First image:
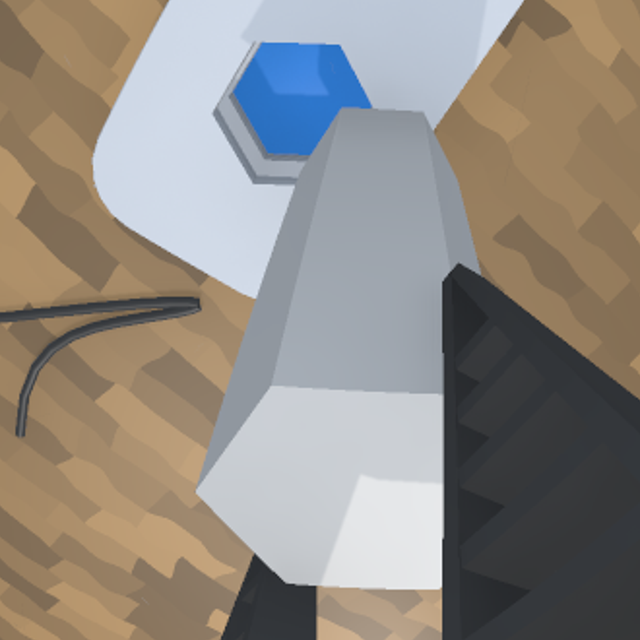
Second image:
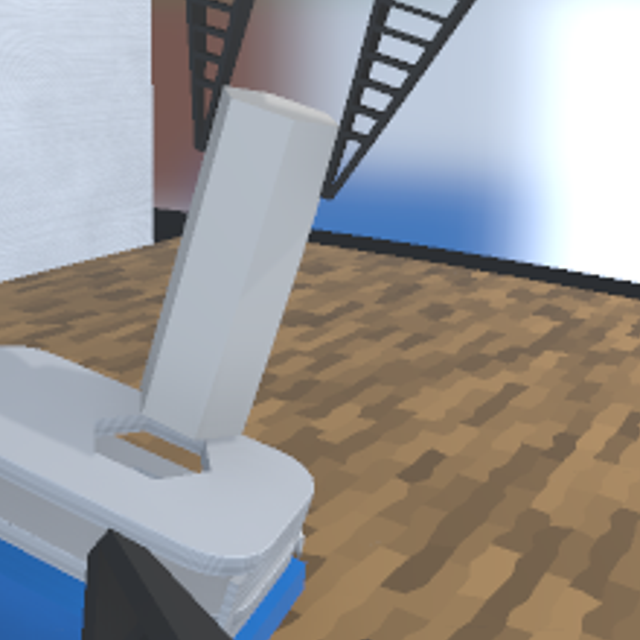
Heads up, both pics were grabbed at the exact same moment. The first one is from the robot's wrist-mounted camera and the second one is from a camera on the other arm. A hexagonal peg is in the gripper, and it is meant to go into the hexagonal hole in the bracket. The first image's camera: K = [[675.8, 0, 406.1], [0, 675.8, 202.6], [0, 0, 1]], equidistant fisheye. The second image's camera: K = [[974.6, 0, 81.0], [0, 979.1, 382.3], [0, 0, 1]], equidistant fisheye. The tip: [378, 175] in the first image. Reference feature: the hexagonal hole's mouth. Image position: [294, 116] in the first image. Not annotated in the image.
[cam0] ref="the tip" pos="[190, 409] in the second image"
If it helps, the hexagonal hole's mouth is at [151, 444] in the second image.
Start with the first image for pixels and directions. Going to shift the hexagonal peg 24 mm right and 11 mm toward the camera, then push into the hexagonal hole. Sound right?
Not yet. That move goes the wrong way. Swing the hexagonal peg's rear end 2.6° toward the camera, pivoting on its tip. Shift the hexagonal peg 24 mm left and 11 mm toward the camera. Then slide it straight in.
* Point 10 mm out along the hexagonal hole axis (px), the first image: [290, 125]
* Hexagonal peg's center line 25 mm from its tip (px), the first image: [377, 213]
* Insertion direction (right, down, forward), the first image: [-0.05, -0.35, 0.93]
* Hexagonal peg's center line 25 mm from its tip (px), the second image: [209, 347]
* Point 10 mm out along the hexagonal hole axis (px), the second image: [158, 418]
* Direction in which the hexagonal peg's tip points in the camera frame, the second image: [-0.22, 0.86, 0.46]
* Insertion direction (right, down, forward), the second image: [-0.18, 0.88, 0.43]
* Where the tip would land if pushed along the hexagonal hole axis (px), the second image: [187, 419]
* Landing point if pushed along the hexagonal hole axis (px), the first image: [378, 171]
